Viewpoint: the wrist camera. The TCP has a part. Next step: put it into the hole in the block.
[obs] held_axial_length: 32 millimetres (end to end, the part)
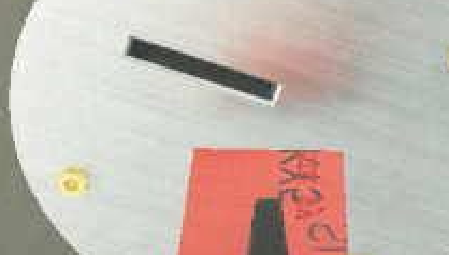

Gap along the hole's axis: 9.7 mm
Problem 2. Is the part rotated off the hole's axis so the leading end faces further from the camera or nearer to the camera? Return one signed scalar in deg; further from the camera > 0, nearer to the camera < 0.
0
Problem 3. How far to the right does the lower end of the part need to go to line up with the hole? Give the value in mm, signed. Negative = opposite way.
-12.0
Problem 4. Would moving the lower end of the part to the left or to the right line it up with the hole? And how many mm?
12.0 mm left
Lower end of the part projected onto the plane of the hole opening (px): (269,124)
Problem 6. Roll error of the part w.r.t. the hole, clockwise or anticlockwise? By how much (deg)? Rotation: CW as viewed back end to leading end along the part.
19 degrees anticlockwise
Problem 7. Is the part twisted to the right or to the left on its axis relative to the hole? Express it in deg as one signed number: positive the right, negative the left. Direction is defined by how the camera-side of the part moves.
-19
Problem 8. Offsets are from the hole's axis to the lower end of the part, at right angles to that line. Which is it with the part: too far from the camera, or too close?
Too far from the camera, 8.7 mm.
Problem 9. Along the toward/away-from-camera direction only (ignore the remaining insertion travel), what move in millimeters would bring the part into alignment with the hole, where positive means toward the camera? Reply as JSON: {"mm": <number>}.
{"mm": 8.7}
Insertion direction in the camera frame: [0.03, -0.40, 0.92]
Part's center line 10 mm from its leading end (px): (266,188)
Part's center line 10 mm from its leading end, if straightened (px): (266,188)
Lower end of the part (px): (268,154)
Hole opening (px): (202,71)
